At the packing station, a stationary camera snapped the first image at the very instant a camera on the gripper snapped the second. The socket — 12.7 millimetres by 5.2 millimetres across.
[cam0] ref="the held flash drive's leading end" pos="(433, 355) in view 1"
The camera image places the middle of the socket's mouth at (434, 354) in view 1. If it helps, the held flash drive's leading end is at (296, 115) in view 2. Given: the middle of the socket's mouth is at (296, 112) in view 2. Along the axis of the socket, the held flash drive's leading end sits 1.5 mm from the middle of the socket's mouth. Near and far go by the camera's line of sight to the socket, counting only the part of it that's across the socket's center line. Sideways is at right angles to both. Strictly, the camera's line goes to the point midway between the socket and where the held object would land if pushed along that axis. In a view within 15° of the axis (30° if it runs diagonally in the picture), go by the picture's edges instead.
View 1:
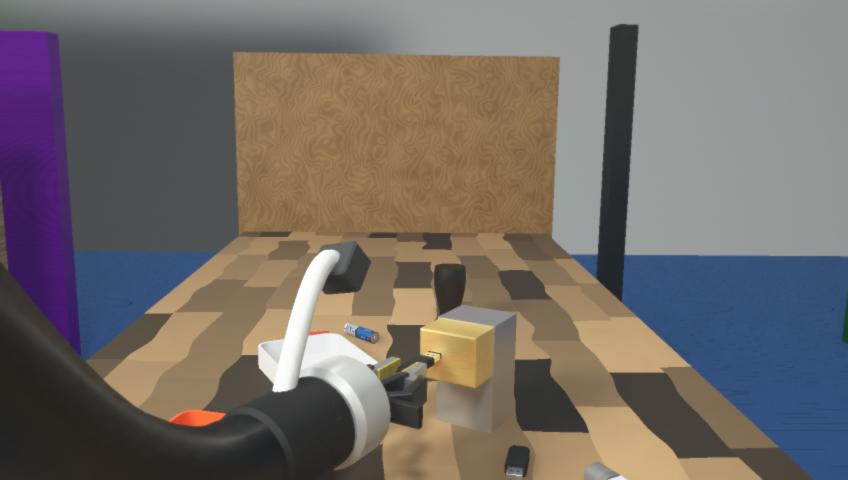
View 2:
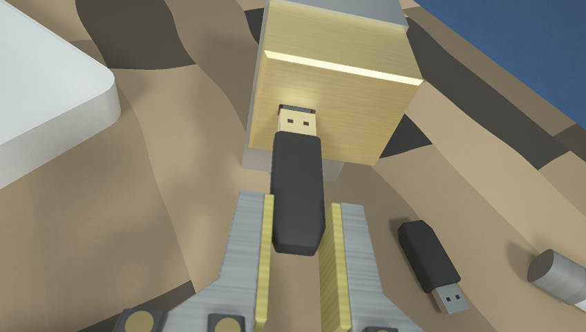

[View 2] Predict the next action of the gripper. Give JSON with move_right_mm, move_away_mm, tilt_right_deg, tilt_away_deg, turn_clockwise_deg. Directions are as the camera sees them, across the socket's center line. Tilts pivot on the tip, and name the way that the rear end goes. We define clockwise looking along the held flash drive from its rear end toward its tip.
{"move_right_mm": -0.2, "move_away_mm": -0.2, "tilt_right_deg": 0, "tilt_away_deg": 0, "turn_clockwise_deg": 0}
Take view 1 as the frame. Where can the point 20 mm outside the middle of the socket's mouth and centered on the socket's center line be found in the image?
(422, 361)
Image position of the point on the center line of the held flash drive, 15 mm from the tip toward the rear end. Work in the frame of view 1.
(424, 360)
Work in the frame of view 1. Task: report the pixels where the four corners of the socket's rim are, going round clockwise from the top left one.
(427, 350), (441, 353), (441, 359), (427, 356)
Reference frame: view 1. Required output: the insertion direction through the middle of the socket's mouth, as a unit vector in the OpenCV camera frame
[0.49, -0.15, 0.86]
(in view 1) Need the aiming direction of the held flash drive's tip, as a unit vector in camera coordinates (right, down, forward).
[0.49, -0.15, 0.86]
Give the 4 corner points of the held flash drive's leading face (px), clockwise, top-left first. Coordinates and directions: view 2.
(280, 107), (315, 113), (312, 123), (278, 117)
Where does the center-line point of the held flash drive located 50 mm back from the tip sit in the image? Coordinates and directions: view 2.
(296, 248)
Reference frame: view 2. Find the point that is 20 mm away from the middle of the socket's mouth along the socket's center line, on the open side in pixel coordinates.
(296, 155)
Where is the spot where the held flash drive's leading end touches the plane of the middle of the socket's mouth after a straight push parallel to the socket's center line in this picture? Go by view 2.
(296, 113)
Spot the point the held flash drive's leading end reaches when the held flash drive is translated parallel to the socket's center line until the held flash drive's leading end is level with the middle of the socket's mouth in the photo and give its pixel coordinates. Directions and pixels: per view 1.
(434, 355)
